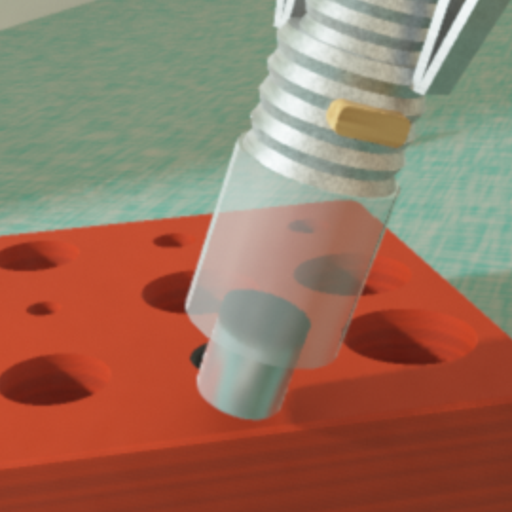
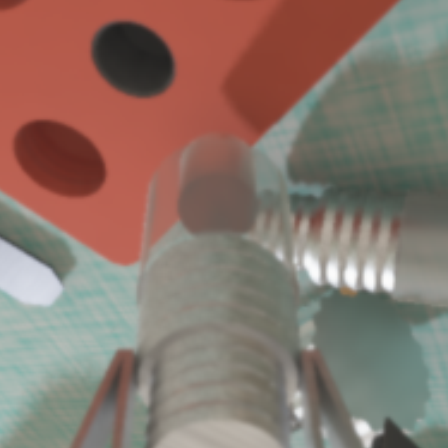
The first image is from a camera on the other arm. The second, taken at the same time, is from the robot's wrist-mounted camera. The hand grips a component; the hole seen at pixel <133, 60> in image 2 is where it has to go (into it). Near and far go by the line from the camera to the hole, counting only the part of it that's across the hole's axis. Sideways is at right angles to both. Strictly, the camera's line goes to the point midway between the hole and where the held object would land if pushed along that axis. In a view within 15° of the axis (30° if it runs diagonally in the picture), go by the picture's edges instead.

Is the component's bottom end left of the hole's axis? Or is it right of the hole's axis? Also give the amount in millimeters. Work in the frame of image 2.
right, 26.6 mm
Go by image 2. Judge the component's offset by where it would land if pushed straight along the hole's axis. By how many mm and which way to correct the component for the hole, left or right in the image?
26.6 mm left
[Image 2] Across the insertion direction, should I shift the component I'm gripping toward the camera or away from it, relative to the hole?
I should shift it toward the camera.
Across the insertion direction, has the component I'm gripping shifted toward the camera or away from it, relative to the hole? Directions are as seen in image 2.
It has shifted away from the camera.
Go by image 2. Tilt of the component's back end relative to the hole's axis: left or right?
right
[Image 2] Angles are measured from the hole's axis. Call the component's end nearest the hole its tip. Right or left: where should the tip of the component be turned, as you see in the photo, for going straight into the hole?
right
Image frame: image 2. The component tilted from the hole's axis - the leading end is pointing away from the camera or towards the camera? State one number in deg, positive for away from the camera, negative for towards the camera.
+16
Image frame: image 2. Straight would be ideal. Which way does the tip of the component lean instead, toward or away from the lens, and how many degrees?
Away from the lens, 16°
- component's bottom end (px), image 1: (237, 395)
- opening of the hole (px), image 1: (234, 356)
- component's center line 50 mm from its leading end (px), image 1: (321, 155)
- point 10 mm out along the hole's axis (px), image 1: (232, 314)
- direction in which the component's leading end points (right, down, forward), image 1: [-0.26, 0.88, 0.39]
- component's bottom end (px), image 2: (218, 164)
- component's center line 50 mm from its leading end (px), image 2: (218, 303)
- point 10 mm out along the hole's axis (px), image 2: (117, 87)
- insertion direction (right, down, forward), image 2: [0.27, -0.72, 0.64]
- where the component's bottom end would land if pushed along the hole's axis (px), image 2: (224, 149)
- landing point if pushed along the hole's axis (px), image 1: (238, 420)
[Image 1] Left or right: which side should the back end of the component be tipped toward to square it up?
Left
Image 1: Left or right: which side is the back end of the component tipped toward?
Right
